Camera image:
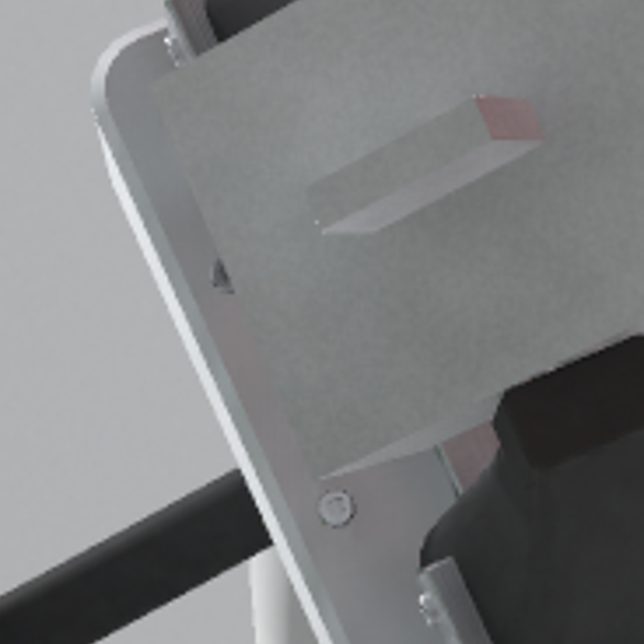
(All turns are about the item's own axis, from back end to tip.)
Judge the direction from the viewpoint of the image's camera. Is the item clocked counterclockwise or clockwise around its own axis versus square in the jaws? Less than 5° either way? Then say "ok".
ok

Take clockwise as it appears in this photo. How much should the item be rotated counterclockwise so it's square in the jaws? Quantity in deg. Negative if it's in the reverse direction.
2

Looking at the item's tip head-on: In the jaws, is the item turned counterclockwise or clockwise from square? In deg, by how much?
clockwise, 2°
